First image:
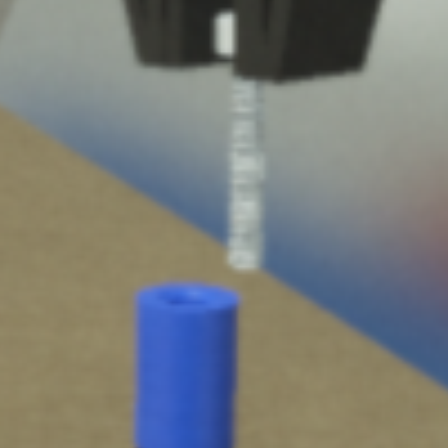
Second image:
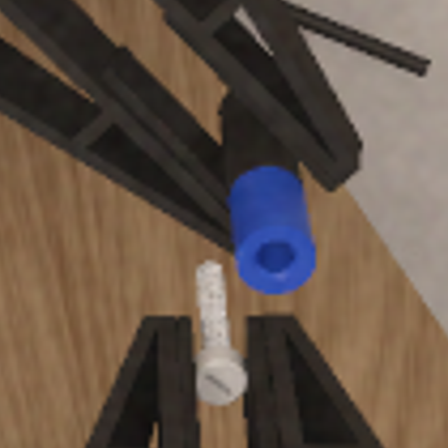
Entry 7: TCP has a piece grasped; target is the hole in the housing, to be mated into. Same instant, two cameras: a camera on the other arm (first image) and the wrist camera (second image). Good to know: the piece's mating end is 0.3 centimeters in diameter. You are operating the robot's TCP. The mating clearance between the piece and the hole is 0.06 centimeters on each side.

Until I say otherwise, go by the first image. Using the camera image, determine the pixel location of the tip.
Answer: (245, 264)
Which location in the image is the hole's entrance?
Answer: (187, 297)
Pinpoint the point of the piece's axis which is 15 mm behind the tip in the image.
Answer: (249, 95)
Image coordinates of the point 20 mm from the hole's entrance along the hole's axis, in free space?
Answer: (190, 81)
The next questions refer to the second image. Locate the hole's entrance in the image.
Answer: (276, 260)
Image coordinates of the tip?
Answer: (209, 272)
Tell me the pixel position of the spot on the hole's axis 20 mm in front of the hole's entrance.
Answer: (291, 358)
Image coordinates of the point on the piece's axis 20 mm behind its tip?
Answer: (219, 374)
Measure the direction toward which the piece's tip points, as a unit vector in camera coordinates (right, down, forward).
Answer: [-0.04, -0.53, 0.85]
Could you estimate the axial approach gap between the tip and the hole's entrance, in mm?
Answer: 4.8 mm
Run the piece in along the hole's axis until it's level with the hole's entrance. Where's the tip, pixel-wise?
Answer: (207, 250)
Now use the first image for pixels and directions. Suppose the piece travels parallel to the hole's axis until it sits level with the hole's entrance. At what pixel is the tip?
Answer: (244, 317)
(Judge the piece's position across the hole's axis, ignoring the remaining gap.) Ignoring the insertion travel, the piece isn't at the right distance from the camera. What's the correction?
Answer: Move it farther from the camera.
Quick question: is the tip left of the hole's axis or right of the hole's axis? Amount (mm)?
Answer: Right, 5.1 mm
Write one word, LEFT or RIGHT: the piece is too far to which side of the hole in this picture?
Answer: RIGHT
